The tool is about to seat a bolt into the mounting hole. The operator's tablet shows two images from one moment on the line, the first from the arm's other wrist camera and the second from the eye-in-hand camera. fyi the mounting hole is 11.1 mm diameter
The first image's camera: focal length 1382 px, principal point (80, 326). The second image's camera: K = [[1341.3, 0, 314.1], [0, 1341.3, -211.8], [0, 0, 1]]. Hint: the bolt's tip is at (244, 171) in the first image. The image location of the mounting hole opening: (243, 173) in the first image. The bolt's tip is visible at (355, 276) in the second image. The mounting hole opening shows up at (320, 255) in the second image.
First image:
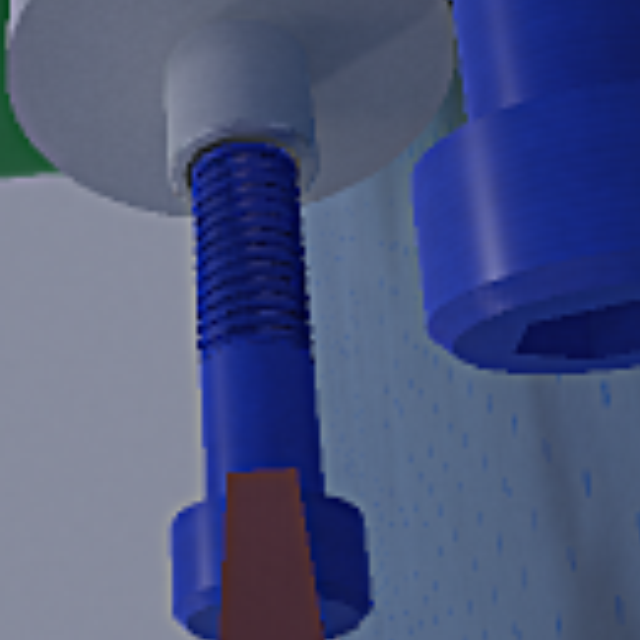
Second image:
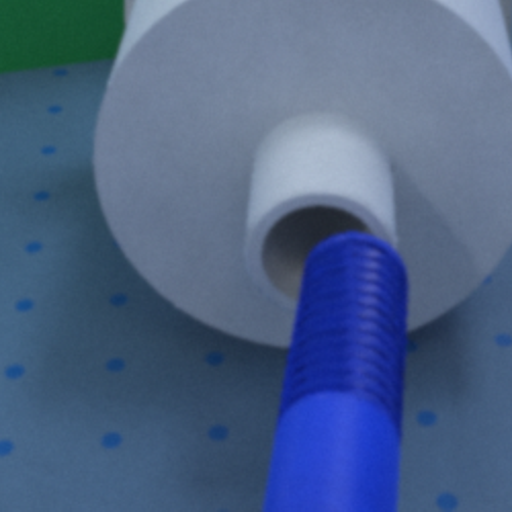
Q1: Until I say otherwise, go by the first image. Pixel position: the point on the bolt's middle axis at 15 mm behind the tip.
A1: (253, 311)
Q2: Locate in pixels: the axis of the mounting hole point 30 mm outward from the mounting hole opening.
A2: (262, 448)
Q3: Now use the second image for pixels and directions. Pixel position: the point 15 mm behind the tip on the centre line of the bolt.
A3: (343, 393)
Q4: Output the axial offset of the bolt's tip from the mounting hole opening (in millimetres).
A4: 2.6
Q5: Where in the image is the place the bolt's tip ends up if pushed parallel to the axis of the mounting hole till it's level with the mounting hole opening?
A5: (355, 258)
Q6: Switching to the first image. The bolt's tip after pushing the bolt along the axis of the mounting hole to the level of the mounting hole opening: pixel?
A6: (242, 150)
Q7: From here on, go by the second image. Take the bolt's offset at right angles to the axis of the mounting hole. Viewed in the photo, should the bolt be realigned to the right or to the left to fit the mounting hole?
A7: Left
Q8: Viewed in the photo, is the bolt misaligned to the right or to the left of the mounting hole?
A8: Right
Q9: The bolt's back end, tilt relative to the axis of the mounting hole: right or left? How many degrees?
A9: 5 deg left
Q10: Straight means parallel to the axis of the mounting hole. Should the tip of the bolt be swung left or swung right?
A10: It should be swung left.
